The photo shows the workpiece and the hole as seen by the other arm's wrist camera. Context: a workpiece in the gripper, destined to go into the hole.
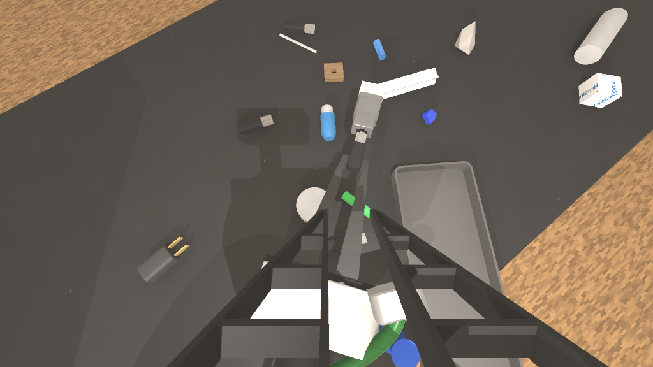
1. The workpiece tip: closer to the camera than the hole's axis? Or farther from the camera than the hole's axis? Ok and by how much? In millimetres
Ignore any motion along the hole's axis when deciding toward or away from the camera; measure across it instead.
Hard to tell from this view: probably between 7 mm closer and 3 mm farther. A closer look or another angle would help.

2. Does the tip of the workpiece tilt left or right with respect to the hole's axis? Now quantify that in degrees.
0.7° left

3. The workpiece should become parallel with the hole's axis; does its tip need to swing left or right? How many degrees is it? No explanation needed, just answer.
0.7° right

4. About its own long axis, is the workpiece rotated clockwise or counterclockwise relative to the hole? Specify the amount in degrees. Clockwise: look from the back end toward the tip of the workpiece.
Can't tell exactly from this view: probably between 18.0° clockwise and 28.0° counterclockwise. A closer look or another angle would help.

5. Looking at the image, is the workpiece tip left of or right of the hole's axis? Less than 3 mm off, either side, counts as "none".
none

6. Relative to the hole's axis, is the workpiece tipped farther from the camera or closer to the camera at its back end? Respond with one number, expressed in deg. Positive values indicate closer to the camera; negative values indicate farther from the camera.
5.8

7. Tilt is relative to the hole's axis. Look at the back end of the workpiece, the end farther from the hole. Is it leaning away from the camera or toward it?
Toward it
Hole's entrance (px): [361, 131]
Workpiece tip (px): [361, 134]
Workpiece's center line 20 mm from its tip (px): [358, 148]
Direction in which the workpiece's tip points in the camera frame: [0.26, -0.89, 0.38]
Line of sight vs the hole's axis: 60.7°
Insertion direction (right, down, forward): [0.27, -0.92, 0.28]
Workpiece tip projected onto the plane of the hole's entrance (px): [362, 131]
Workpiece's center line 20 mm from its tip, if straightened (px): [357, 149]
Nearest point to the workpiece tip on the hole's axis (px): [360, 133]
